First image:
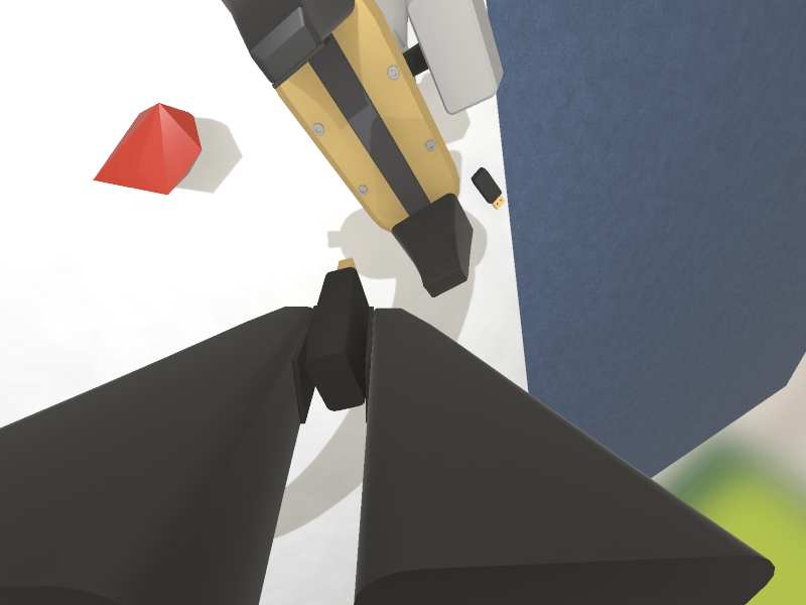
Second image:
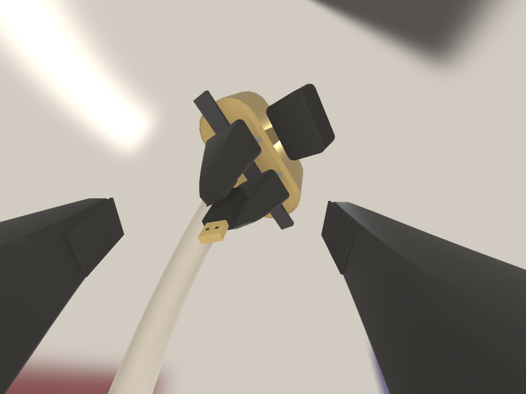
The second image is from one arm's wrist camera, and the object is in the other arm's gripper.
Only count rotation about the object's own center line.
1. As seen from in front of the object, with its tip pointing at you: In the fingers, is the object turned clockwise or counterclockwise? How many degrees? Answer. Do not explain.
Clockwise, 16°
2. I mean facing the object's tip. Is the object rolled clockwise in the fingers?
Yes
